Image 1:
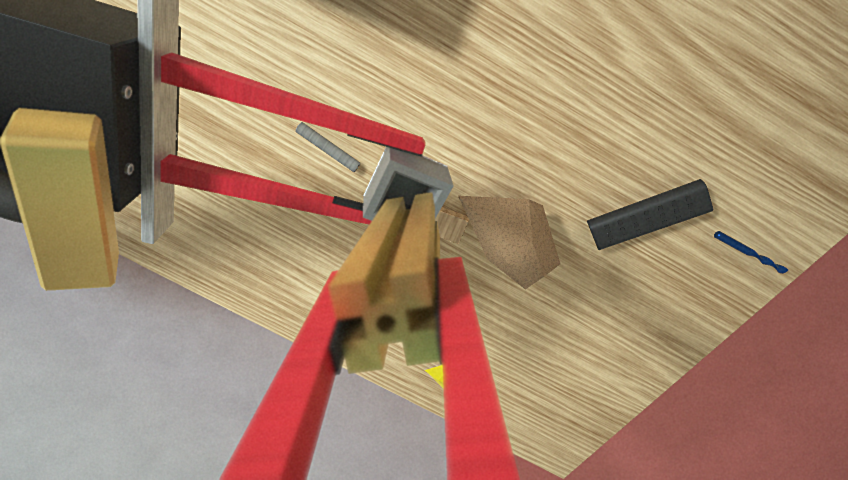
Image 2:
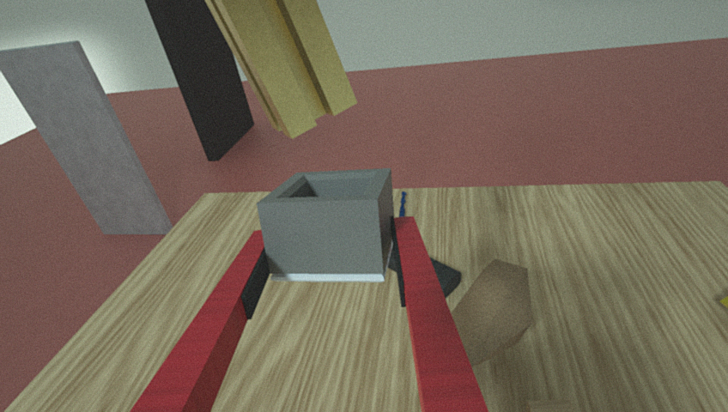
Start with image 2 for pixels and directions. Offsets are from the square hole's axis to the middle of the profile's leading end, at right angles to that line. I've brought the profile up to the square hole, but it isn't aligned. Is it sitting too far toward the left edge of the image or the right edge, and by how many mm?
The left edge, 2.7 mm
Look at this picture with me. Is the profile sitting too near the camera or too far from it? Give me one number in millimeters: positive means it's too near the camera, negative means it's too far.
-0.9 mm
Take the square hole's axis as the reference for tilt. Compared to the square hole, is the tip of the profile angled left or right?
Right.
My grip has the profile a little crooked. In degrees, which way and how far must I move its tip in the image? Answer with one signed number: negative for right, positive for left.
18°
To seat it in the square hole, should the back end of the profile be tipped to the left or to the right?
right
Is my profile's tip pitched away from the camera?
Yes.
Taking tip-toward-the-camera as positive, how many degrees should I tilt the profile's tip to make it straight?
10 degrees
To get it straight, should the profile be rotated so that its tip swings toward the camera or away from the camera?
Toward the camera
